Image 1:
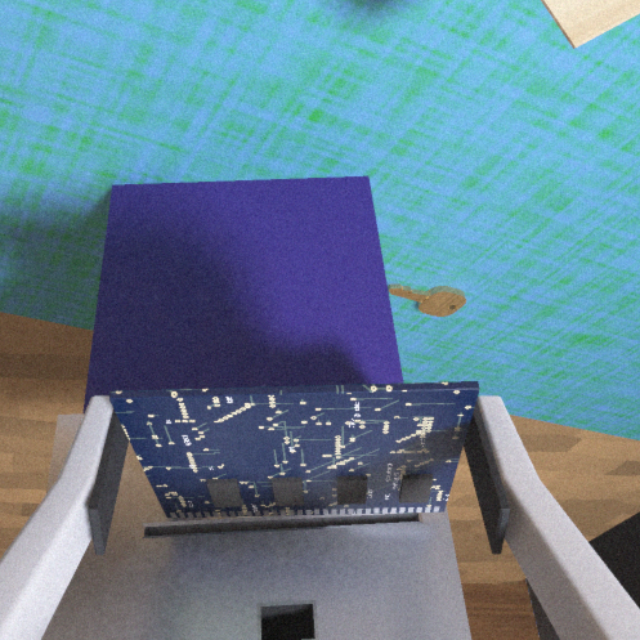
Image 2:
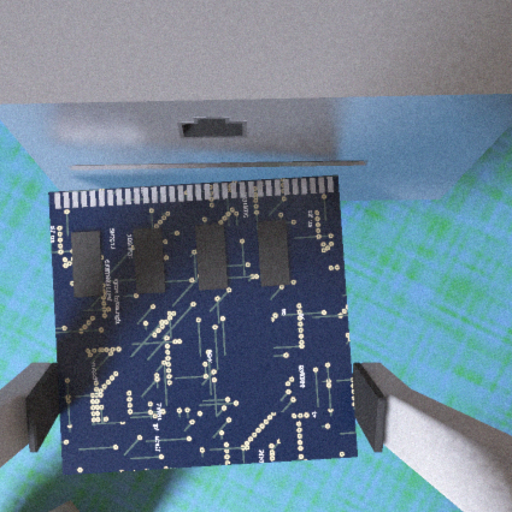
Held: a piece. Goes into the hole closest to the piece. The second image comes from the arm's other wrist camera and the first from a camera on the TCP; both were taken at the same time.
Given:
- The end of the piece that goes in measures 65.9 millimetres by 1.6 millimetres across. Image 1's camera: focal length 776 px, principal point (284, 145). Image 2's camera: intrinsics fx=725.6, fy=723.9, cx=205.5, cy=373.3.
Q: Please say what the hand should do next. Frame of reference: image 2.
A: Tilt the piece's rear end 3° left, pivoting on its leading end. Turn it 3° counterclockwise, as seen from its rear end. Shift the piece 5.2 mm right and 1.3 mm toward the camera. Then slide it straight in.
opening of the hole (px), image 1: (282, 523)
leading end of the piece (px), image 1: (304, 511)
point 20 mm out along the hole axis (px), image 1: (283, 493)
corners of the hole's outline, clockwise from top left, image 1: (147, 525), (415, 511), (416, 520), (147, 535)
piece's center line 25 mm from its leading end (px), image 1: (300, 472)
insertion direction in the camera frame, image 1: [-0.01, 0.69, 0.73]
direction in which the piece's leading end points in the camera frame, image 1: [0.05, 0.68, 0.73]
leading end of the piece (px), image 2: (193, 184)
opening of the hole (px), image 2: (216, 165)
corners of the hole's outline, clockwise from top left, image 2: (73, 166), (361, 161), (360, 164), (75, 169)
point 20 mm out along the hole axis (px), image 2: (216, 252)
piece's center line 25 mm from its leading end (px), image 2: (199, 292)
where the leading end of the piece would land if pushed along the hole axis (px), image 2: (193, 167)
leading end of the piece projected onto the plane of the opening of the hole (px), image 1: (304, 517)
